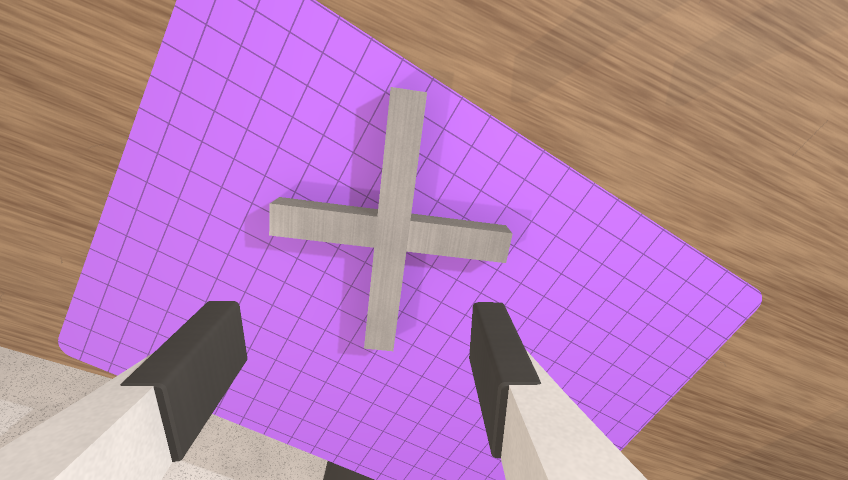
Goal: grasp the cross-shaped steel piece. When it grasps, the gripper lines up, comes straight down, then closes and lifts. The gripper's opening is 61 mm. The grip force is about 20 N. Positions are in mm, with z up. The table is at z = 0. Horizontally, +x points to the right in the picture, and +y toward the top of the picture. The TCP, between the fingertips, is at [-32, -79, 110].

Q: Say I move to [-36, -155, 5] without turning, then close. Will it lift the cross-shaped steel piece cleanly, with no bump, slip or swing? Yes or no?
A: No

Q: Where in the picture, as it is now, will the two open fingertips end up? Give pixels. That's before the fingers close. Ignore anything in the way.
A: [331, 346] and [433, 346]

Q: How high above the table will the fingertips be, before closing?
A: 5 mm

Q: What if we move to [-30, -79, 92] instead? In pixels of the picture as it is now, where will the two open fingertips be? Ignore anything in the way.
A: [276, 299] and [468, 300]

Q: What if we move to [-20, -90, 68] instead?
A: [327, 295] and [485, 296]

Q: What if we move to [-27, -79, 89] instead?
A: [289, 294] and [477, 295]

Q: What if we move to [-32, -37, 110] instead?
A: [217, 178] and [477, 182]
